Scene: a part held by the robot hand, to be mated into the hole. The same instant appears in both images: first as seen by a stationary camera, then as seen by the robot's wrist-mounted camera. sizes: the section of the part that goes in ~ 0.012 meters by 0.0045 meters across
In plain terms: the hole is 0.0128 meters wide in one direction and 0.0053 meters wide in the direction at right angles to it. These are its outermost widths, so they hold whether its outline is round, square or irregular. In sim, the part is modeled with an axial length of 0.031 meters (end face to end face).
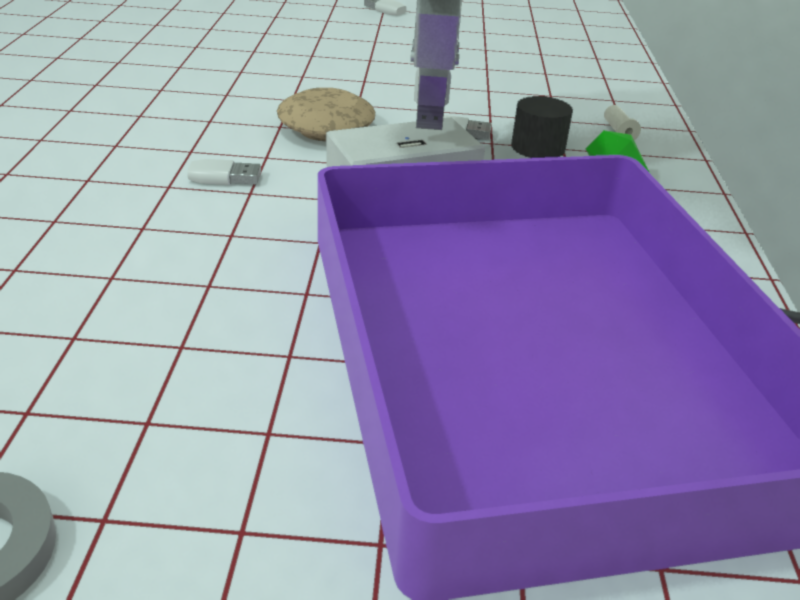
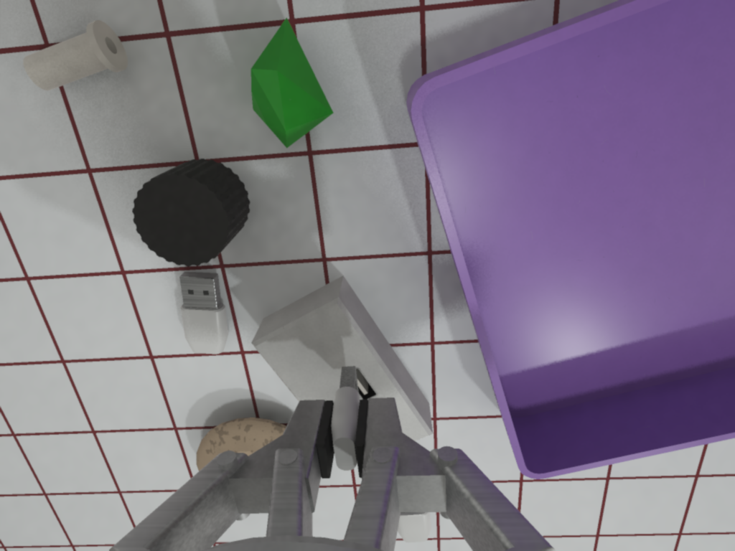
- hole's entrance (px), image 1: (411, 143)
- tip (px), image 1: (429, 127)
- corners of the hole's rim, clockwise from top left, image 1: (396, 142), (422, 139), (427, 144), (400, 147)
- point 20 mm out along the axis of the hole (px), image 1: (414, 101)
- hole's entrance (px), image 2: (361, 384)
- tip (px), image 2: (350, 381)
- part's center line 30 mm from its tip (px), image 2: (345, 452)
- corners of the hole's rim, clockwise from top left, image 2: (344, 374), (357, 368), (377, 394), (364, 400)
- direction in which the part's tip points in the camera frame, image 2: [0.01, -0.42, 0.91]
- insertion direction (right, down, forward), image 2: [0.04, -0.42, 0.91]
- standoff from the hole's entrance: 7.4 mm
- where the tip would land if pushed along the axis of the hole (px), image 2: (352, 367)
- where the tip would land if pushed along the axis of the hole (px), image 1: (427, 142)

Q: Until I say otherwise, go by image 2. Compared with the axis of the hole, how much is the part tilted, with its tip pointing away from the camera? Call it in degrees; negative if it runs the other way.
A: 0.3

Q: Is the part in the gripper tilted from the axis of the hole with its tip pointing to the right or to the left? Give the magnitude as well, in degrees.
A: left, 1.6°

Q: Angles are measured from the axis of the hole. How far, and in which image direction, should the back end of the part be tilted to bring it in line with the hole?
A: 1.6° to the left

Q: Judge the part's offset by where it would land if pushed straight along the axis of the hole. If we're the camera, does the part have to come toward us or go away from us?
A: away from us

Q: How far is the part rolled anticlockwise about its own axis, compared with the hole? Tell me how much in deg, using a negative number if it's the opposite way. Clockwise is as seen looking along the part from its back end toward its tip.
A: -25.9

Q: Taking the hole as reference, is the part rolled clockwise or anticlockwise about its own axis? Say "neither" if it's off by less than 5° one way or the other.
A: clockwise
